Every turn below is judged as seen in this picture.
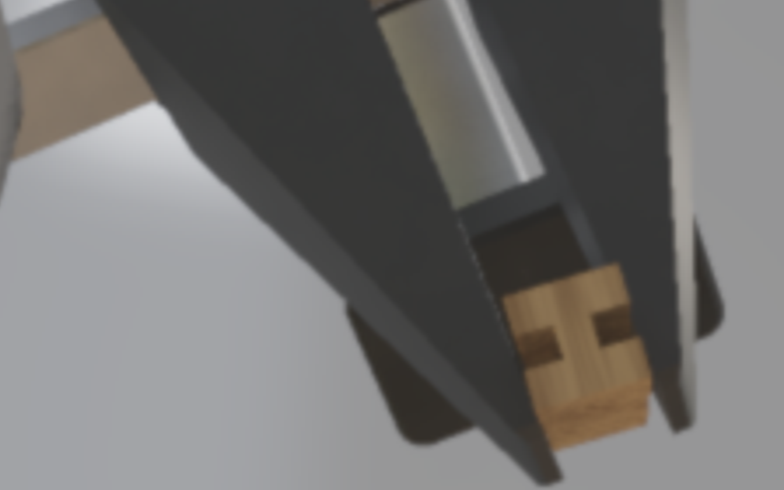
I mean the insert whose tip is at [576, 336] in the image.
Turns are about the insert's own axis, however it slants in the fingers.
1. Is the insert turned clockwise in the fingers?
Yes
